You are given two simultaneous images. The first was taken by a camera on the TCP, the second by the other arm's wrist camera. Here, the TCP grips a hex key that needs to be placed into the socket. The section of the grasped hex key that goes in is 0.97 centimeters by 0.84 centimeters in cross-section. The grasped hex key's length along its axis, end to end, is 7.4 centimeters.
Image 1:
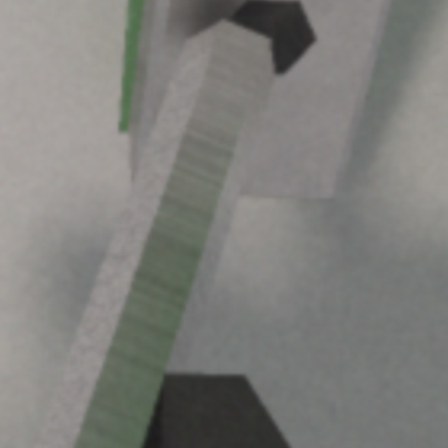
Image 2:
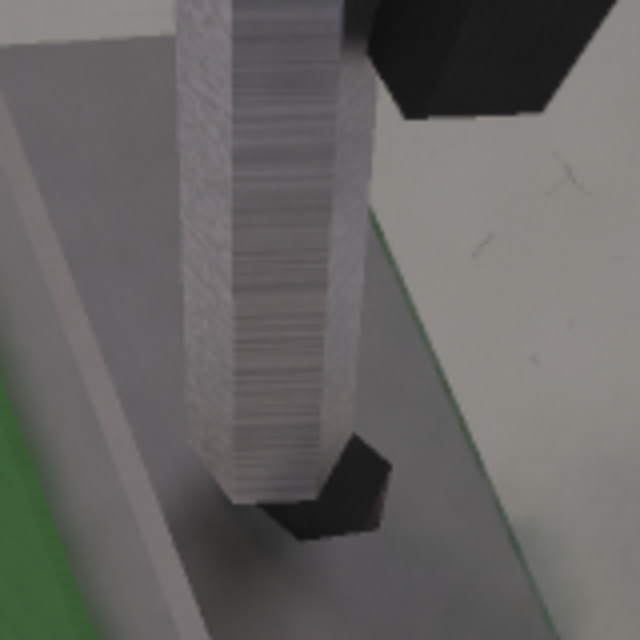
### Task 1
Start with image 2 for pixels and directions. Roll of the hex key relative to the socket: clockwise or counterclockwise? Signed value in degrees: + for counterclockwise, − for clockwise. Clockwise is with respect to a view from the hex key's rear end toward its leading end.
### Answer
-14.2

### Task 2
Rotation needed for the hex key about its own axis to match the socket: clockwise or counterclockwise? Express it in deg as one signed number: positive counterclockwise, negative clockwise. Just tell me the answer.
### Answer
+14.2

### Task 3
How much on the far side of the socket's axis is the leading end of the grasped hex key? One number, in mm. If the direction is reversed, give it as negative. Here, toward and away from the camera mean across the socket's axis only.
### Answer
-2.1

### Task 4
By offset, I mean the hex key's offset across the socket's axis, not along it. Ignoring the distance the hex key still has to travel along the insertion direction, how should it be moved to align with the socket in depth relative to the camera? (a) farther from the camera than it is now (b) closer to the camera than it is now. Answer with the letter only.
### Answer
a

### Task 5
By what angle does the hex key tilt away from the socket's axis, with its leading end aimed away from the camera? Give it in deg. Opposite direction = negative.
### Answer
+14.9

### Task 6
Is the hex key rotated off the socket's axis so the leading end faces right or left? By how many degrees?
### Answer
Right, 8.3 degrees

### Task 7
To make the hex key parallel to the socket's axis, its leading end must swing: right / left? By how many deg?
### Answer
Left, 8.3 degrees

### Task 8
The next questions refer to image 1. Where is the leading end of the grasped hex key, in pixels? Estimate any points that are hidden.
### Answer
[231, 56]

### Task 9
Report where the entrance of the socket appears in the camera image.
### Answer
[266, 38]

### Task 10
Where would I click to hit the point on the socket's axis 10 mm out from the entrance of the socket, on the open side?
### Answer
[276, 93]

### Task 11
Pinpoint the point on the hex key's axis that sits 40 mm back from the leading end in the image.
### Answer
[131, 351]

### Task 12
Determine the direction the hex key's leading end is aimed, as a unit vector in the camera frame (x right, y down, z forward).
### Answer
[0.35, -0.73, 0.59]

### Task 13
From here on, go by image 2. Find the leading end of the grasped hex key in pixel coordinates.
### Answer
[269, 442]

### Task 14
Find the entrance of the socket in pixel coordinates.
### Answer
[314, 475]

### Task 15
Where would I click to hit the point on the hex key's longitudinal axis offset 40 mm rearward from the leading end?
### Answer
[278, 80]

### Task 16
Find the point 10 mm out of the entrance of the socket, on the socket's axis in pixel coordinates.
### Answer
[355, 377]

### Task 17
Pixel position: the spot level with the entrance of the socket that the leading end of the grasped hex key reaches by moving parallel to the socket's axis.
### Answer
[254, 480]

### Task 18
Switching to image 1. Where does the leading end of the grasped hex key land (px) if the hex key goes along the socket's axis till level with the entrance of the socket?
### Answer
[228, 34]
